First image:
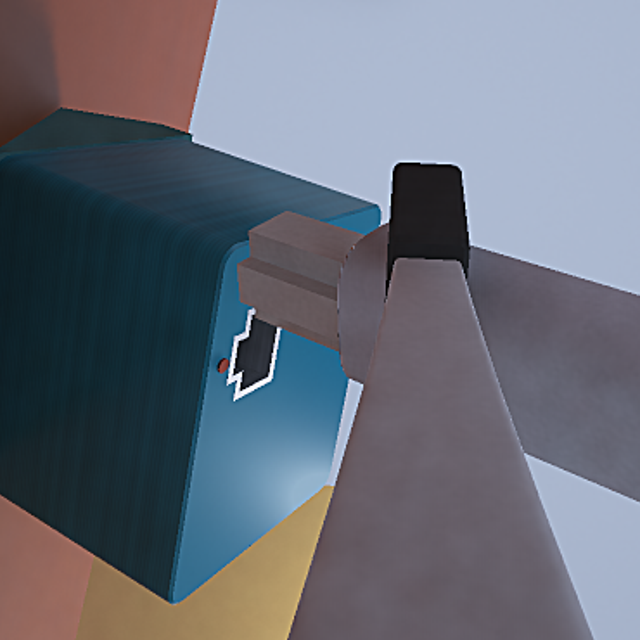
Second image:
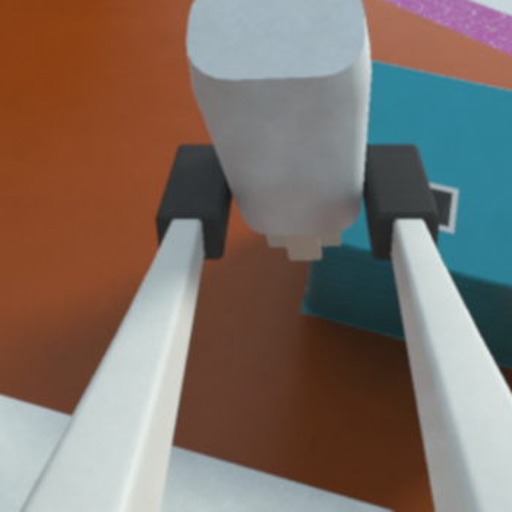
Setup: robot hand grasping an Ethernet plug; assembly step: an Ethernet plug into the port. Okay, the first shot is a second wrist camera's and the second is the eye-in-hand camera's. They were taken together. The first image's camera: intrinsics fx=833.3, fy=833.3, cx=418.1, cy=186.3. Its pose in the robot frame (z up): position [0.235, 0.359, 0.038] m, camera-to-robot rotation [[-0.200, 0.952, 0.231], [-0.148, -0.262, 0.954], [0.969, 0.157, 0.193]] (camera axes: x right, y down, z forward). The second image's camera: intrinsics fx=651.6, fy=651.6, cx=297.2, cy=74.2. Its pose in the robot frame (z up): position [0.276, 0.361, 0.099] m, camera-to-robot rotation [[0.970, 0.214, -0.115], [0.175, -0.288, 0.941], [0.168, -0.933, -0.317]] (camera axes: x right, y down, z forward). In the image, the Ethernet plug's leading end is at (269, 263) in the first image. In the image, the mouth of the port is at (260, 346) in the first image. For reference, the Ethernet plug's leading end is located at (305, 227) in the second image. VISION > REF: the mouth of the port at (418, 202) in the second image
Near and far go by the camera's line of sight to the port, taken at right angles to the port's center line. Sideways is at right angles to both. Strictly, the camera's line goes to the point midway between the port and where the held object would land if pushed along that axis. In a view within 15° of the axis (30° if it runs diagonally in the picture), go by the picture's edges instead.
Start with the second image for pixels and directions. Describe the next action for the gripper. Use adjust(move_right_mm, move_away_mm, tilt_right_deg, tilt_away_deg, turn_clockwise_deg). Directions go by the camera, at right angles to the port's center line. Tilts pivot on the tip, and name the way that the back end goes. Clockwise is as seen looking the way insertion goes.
adjust(17.6, 14.8, 4, 6, 14)

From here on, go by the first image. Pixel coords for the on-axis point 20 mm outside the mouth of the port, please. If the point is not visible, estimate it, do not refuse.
(379, 400)

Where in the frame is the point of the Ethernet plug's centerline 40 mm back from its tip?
(581, 375)

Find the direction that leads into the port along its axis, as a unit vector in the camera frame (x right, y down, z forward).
[-0.87, -0.28, 0.40]

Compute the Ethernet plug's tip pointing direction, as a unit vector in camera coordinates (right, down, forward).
[-0.84, -0.22, 0.50]

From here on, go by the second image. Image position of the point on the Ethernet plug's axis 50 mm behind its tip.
(281, 64)

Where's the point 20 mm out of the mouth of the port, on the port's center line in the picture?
(441, 147)

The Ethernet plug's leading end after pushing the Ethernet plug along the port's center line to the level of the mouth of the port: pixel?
(303, 245)

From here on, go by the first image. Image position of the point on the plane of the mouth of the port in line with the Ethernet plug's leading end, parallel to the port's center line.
(216, 242)

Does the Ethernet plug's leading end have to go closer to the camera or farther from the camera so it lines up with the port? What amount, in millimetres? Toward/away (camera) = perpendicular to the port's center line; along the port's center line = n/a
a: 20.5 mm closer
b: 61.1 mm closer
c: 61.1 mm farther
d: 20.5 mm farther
d
